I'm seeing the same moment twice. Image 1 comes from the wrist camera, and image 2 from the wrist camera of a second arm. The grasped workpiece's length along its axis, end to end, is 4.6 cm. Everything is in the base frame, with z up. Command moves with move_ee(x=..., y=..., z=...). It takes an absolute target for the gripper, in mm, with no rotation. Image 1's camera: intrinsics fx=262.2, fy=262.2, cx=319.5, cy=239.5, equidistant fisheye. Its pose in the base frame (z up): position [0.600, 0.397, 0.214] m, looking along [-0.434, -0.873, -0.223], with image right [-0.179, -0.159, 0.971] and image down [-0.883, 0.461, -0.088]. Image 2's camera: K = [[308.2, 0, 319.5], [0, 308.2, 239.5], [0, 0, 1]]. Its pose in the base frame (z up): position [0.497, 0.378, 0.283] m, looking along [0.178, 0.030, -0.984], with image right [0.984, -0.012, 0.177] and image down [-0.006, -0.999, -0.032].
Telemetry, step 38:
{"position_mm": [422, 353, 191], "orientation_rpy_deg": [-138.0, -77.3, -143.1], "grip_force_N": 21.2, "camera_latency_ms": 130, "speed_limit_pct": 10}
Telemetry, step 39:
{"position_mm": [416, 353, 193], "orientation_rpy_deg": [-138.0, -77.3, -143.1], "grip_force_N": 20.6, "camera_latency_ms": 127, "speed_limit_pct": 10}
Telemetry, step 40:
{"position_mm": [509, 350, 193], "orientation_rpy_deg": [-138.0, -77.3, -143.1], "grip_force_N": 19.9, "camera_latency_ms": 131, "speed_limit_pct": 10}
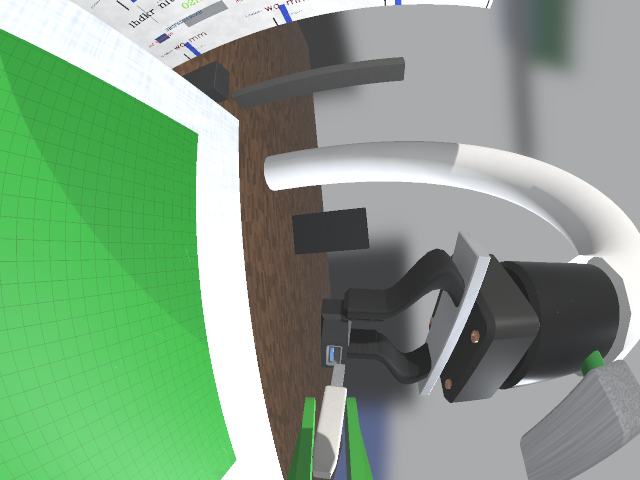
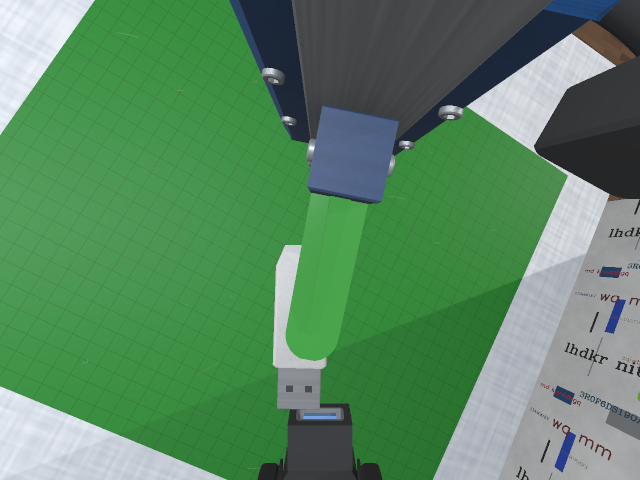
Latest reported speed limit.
10%
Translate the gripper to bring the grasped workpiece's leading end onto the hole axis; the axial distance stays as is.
move_ee(x=515, y=350, z=191)
